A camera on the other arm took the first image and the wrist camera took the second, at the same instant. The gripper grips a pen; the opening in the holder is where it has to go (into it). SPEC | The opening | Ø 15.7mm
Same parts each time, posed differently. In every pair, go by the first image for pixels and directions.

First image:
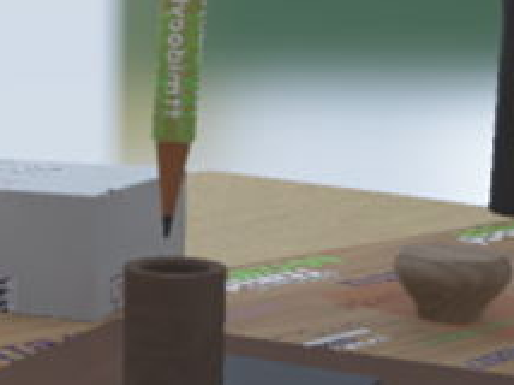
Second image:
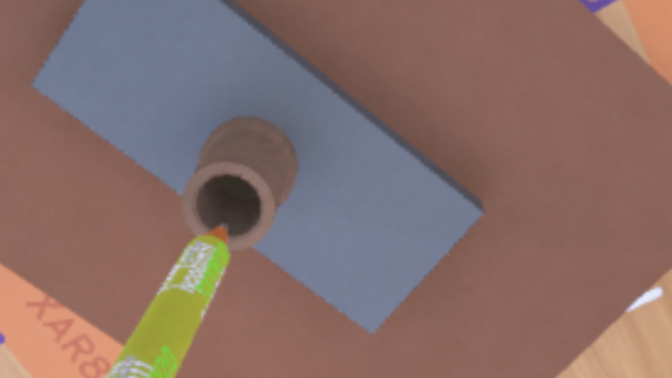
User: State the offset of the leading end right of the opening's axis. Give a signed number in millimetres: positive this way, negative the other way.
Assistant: -2.0
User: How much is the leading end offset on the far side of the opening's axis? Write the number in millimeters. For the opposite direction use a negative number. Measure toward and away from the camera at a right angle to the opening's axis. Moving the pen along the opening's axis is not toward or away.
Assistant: -0.5
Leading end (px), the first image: (166, 238)

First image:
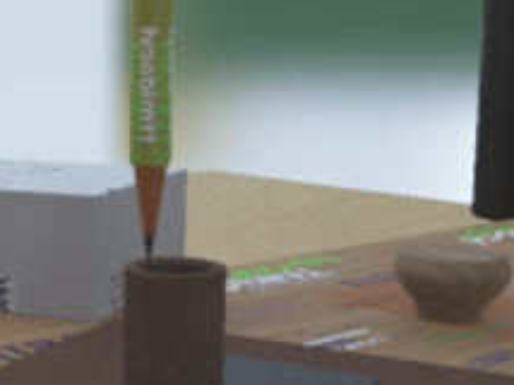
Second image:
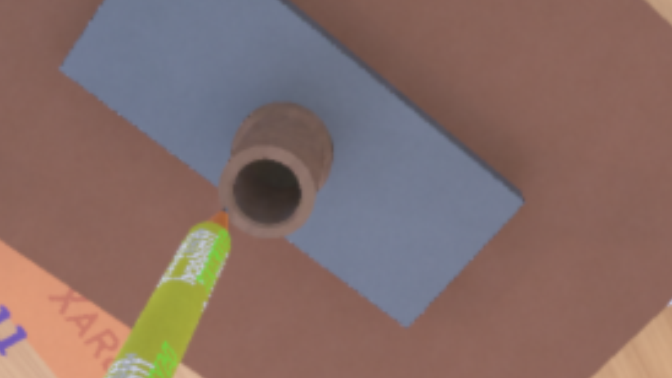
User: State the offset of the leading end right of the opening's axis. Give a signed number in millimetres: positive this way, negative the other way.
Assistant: -5.8
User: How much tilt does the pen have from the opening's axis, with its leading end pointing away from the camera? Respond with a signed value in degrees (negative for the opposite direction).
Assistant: 0
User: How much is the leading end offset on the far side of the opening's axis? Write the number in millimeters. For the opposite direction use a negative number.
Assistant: 8.4
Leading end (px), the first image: (148, 257)

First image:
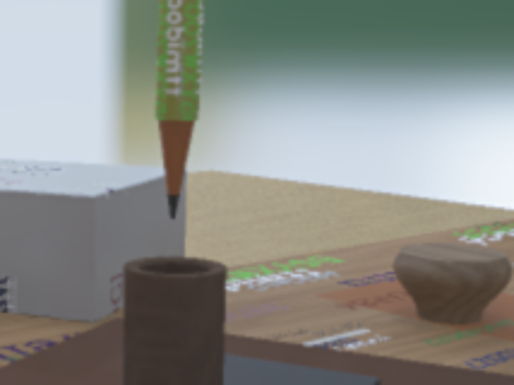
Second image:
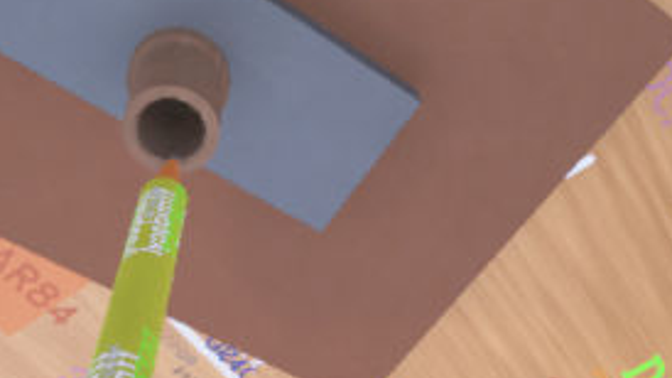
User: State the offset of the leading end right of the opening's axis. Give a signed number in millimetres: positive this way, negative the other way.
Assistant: -0.7
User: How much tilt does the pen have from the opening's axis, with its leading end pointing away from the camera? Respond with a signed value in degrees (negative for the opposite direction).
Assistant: -2
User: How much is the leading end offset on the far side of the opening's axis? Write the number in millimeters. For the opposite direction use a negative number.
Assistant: -1.5
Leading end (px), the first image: (172, 219)

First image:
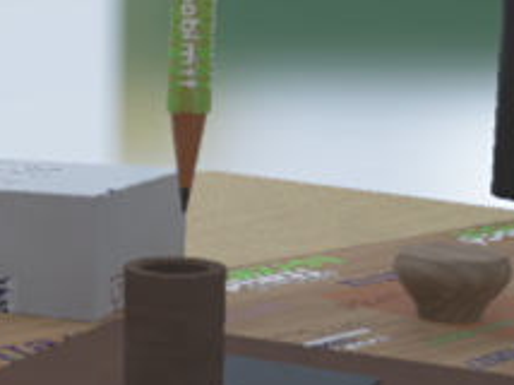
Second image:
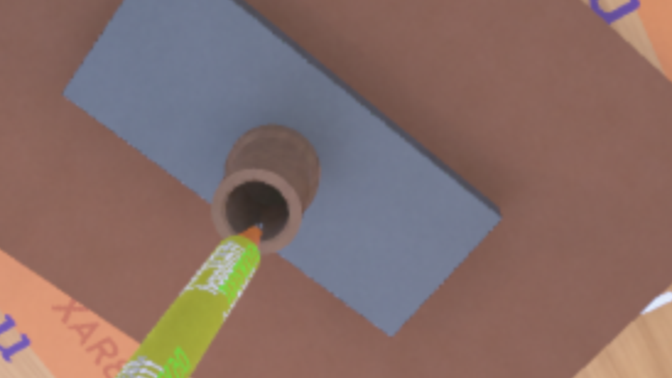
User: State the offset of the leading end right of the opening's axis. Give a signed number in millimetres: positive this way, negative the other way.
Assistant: 1.7
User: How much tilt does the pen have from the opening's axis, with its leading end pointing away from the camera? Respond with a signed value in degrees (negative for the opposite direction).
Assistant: -5
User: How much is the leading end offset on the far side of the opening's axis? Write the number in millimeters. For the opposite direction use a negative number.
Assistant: -2.2
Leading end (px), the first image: (184, 212)
